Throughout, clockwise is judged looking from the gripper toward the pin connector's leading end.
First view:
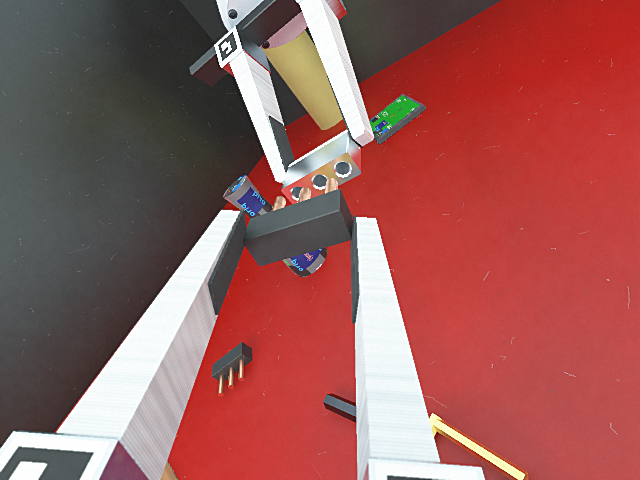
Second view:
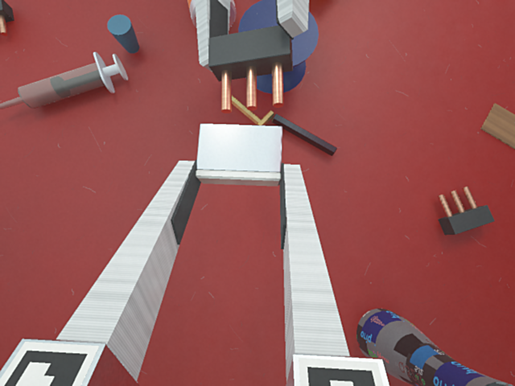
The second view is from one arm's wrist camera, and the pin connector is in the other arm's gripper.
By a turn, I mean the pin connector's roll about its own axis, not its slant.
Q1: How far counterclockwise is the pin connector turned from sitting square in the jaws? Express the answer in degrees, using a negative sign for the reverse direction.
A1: 24
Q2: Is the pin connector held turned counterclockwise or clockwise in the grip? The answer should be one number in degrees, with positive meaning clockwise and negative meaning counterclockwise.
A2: -24
